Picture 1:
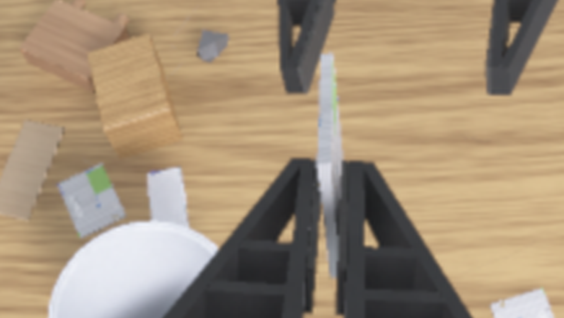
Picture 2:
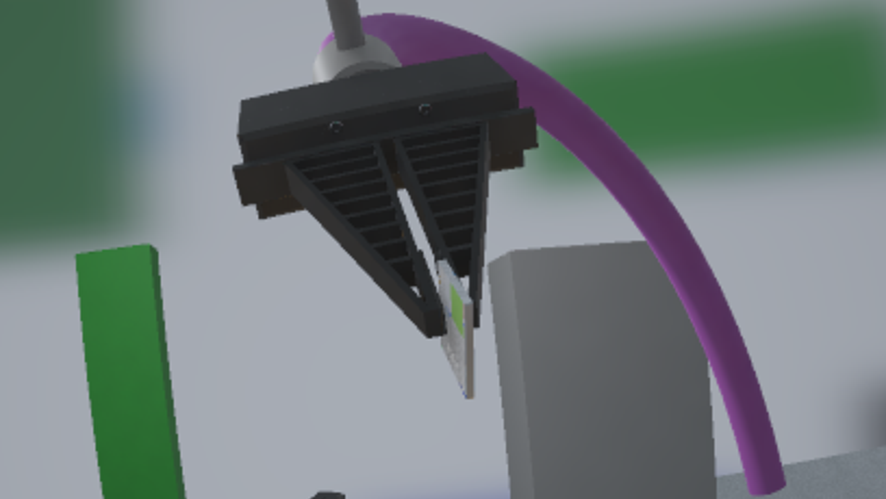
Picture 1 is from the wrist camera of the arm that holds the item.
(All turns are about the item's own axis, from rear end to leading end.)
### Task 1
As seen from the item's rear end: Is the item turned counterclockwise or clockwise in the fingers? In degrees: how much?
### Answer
counterclockwise, 7°
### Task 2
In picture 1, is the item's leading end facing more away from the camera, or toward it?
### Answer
away
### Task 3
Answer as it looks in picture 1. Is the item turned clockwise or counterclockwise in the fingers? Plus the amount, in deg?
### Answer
counterclockwise, 7°
